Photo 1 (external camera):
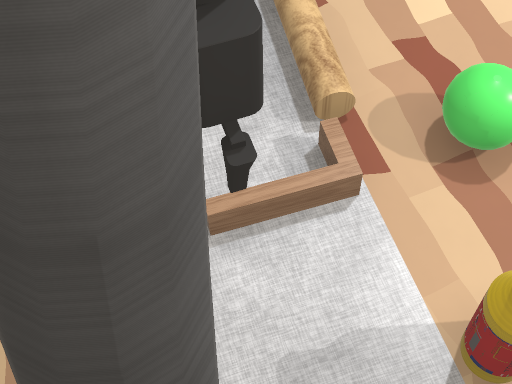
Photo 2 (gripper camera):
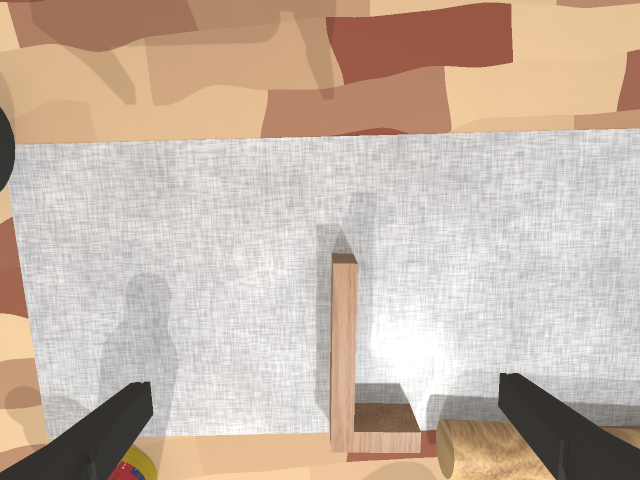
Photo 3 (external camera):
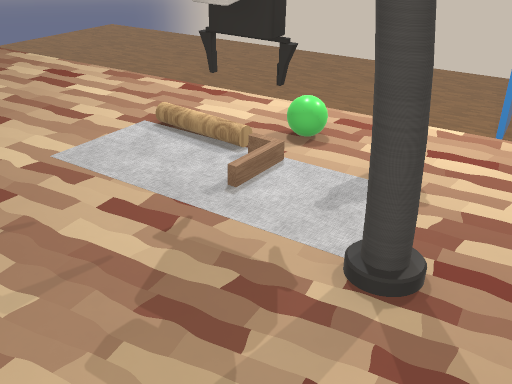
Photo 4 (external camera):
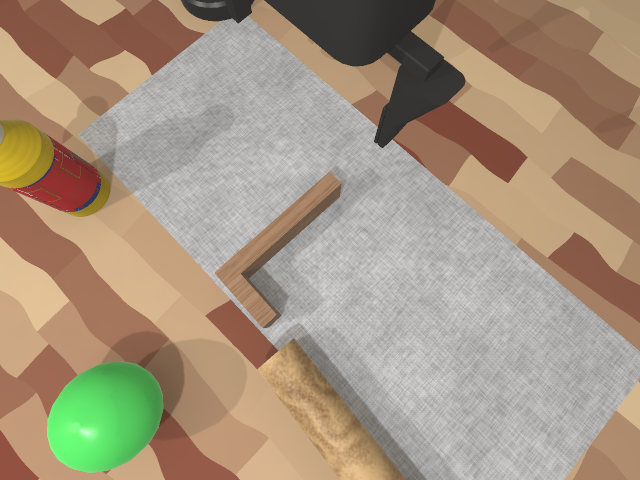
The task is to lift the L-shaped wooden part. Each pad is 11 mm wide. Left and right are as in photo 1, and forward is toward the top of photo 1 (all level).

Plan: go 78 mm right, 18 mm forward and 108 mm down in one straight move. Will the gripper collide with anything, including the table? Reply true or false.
false
